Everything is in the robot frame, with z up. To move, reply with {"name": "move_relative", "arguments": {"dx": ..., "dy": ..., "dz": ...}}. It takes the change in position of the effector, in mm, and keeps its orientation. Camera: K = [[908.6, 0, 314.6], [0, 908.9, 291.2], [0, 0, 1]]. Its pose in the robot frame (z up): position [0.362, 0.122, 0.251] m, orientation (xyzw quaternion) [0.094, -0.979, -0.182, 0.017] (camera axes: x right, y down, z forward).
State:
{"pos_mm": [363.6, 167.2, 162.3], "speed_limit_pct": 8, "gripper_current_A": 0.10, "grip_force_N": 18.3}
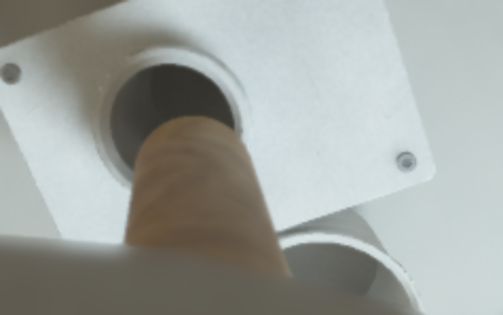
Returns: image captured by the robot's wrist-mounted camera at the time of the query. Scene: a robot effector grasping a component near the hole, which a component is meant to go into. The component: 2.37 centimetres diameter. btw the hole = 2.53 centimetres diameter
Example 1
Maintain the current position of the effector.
{"name": "move_relative", "arguments": {"dx": 0.0, "dy": 0.0, "dz": 0.0}}

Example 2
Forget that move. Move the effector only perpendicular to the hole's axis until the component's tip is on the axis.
{"name": "move_relative", "arguments": {"dx": 6.0, "dy": -7.6, "dz": 0.0}}
